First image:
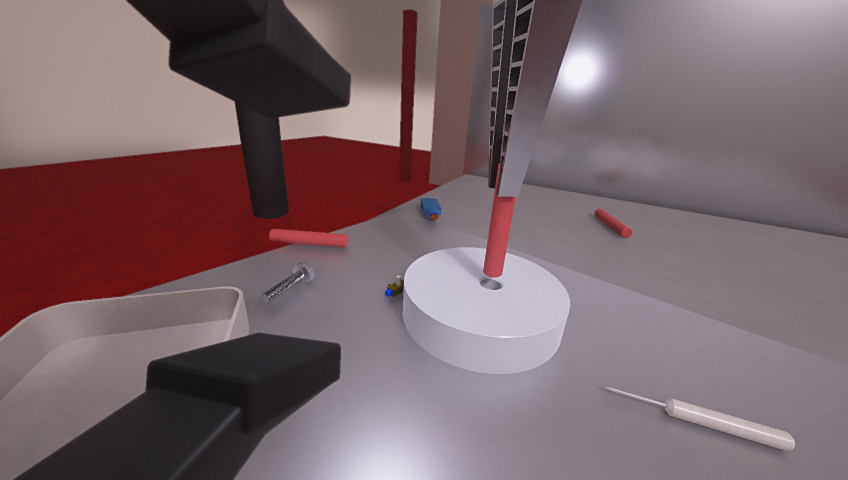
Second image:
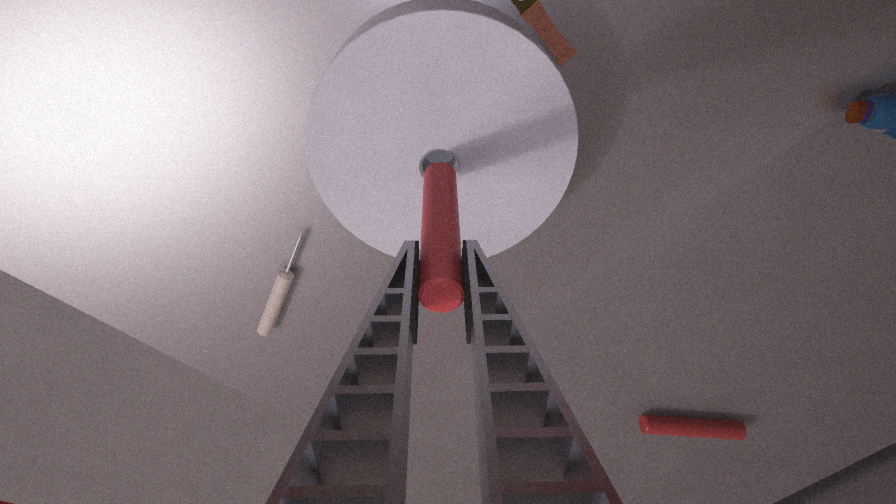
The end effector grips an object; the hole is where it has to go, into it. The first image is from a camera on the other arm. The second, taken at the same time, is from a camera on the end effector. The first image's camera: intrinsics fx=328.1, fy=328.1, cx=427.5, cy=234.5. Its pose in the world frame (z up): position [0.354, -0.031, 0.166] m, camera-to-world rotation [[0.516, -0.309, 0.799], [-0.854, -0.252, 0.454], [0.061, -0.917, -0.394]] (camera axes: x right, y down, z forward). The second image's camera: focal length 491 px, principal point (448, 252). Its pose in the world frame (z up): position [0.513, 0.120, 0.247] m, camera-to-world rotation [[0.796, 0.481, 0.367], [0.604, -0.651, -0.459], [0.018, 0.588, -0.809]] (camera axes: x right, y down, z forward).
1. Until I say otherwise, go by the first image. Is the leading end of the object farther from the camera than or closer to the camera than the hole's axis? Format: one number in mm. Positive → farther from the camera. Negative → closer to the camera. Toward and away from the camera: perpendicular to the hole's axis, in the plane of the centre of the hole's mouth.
0.0

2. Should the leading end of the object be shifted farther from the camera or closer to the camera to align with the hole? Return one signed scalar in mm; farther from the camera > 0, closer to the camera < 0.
0.0

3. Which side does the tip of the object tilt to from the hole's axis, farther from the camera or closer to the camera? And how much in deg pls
0 degrees
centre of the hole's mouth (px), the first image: (490, 283)
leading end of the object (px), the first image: (492, 273)
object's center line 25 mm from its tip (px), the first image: (497, 244)
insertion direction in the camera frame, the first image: [-0.06, 0.92, 0.39]
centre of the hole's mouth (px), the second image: (439, 167)
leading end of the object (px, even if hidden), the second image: (439, 175)
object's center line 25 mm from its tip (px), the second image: (440, 202)
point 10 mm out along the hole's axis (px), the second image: (439, 176)
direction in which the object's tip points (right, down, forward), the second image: [-0.02, -0.59, 0.81]
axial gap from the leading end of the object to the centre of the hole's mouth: 9.0 mm
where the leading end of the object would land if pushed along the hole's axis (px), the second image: (439, 167)
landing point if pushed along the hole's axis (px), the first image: (490, 283)
